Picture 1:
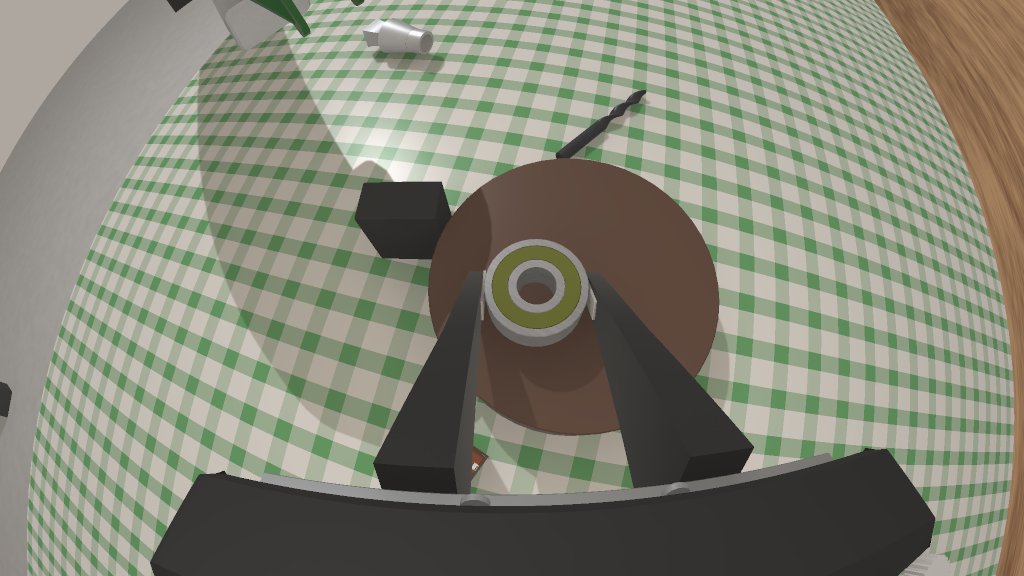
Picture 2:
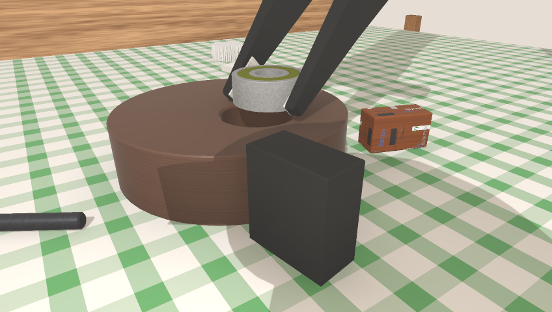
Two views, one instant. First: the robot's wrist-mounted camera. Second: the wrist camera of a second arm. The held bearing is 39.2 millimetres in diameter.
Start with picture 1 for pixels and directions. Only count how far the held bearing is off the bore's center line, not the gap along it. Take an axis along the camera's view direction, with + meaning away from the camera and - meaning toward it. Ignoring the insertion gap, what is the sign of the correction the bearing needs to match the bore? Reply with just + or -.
+
